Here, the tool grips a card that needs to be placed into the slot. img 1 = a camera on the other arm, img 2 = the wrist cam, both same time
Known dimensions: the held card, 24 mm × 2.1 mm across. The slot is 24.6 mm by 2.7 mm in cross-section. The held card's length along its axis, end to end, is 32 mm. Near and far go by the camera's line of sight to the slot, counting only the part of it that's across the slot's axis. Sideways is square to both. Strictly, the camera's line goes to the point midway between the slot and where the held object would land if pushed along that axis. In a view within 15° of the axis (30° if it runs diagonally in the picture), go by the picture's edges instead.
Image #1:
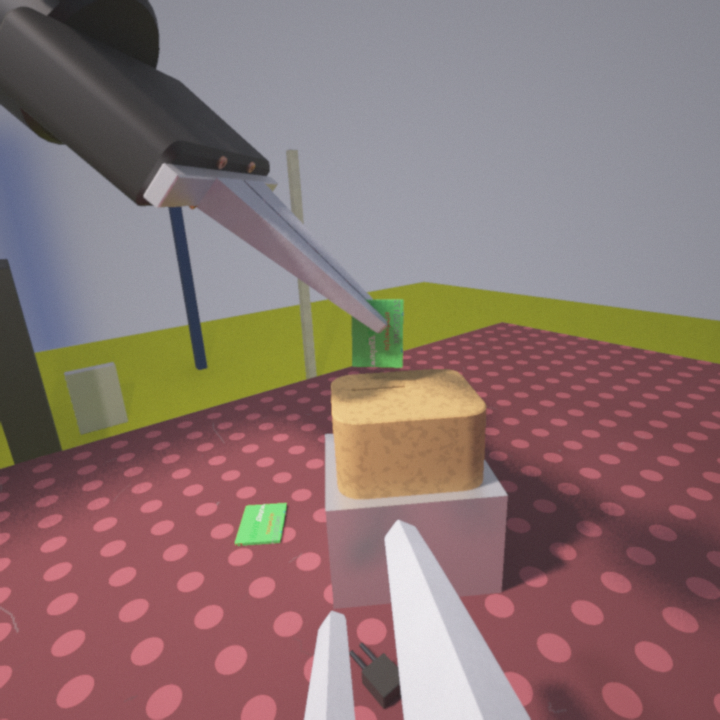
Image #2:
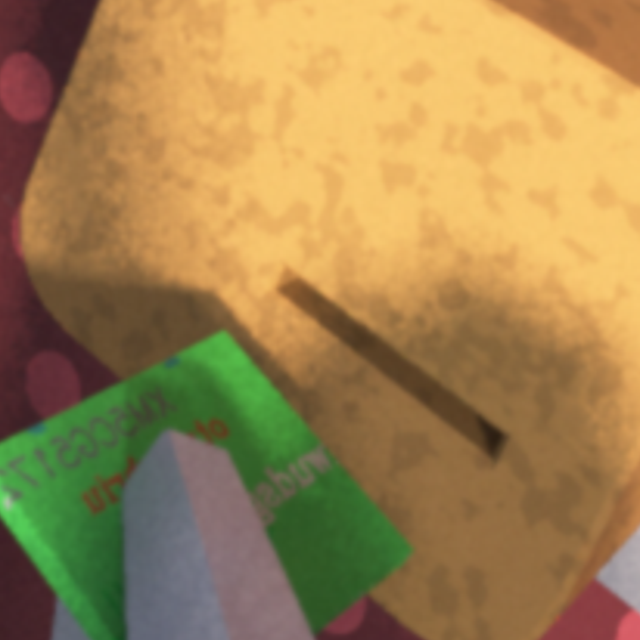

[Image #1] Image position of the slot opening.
[379, 387]
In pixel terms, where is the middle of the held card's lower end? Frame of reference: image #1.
[377, 366]
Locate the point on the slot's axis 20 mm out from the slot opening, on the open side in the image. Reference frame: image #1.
[377, 346]
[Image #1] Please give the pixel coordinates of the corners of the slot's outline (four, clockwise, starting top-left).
[353, 388], [404, 384], [405, 386], [353, 390]
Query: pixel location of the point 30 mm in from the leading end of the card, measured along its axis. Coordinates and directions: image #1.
[377, 304]
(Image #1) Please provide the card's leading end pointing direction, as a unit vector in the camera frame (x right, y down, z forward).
[0.01, 0.97, 0.25]
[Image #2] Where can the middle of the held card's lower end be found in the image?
[310, 442]
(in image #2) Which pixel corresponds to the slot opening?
[380, 360]
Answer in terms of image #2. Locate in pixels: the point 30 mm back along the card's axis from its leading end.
[87, 585]
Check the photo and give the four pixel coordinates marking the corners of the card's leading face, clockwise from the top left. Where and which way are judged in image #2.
[225, 329], [415, 548], [403, 564], [215, 345]
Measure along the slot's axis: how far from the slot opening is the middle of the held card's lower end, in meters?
0.008 m
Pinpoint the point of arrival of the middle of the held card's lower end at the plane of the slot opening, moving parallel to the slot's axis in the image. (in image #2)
[356, 412]
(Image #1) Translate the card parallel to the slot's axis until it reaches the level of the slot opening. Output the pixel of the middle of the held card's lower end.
[377, 382]
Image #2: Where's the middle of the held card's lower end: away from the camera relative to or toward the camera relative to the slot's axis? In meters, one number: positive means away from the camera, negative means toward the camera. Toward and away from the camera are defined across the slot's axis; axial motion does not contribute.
0.005
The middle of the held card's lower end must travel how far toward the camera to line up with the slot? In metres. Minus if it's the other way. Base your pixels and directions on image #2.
0.005
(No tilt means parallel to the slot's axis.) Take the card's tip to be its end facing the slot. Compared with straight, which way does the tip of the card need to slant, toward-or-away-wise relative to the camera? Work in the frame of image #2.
Away from the camera
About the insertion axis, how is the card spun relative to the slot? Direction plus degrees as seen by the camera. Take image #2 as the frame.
CW 11°
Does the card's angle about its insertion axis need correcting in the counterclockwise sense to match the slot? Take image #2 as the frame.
Yes.
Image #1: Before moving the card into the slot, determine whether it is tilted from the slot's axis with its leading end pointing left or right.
left
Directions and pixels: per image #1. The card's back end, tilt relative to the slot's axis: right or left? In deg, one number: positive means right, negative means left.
2
